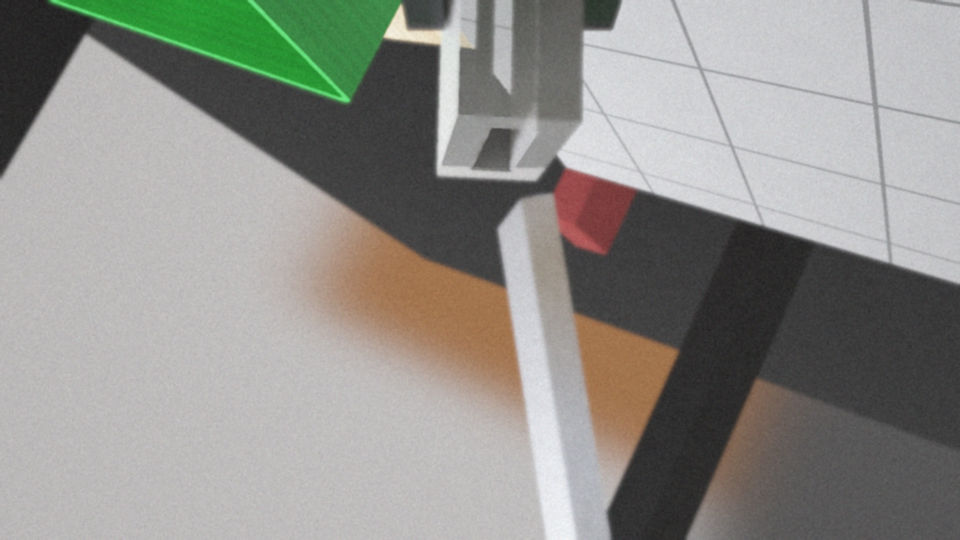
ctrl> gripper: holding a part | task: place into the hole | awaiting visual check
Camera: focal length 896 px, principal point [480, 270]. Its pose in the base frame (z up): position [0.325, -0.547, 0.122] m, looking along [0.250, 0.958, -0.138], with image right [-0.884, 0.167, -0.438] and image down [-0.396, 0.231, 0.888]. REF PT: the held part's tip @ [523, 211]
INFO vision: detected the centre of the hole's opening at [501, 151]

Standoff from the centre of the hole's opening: 7.0 mm
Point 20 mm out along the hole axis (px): [498, 324]
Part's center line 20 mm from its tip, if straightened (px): [520, 387]
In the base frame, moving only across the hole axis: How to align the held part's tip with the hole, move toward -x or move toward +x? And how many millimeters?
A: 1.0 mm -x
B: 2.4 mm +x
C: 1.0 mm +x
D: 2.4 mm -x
B
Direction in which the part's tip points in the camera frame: [-0.15, -0.98, 0.12]
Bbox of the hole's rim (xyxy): [472, 128, 535, 171]
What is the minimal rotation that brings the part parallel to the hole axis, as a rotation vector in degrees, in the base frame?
[3, 10, 0]
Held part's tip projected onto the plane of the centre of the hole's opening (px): [524, 151]
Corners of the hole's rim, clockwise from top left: [492, 128], [535, 131], [509, 171], [472, 169]
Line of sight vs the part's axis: 80°
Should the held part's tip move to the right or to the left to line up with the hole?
Left
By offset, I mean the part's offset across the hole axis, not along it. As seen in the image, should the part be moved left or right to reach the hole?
Left
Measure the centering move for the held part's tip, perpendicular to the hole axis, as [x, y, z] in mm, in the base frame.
[2.4, -0.2, 1.1]
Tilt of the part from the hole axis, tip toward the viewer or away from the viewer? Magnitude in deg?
1° toward
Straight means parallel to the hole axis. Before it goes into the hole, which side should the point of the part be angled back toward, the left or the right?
It should be angled back toward the right.
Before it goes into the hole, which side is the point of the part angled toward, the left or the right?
It's angled toward the left.
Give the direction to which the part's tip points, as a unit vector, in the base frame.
[0.55, -0.14, -0.82]
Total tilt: 10°
